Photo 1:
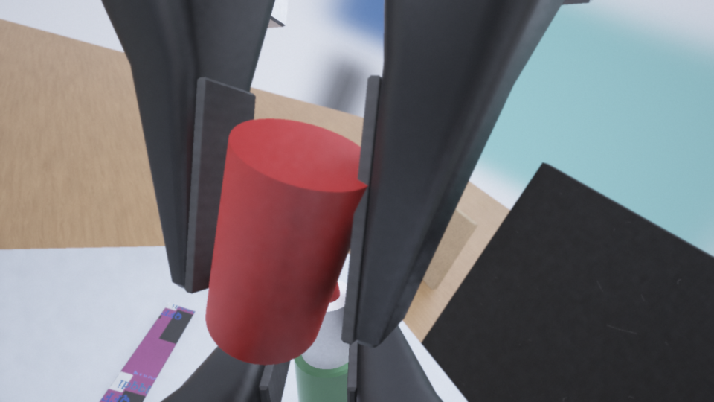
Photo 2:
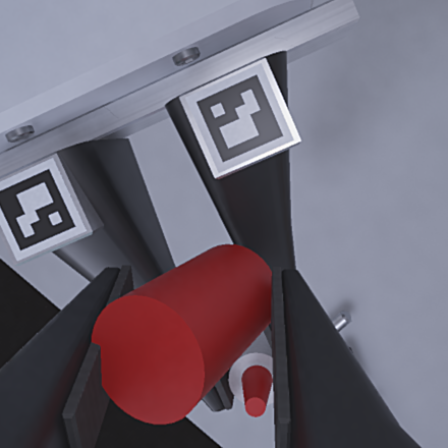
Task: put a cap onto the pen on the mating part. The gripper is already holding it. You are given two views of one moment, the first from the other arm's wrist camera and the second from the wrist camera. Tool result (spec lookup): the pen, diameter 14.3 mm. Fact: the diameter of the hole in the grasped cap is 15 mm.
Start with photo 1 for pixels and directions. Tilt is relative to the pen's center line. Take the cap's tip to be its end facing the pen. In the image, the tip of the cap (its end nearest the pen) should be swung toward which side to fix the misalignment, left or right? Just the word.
right

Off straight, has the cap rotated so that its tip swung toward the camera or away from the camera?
Away from the camera

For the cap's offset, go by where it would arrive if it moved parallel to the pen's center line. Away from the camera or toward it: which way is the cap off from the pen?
toward

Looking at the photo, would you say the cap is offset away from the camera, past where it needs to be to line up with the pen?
No

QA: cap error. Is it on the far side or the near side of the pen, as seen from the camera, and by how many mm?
Near side, 23.5 mm

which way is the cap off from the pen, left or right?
left
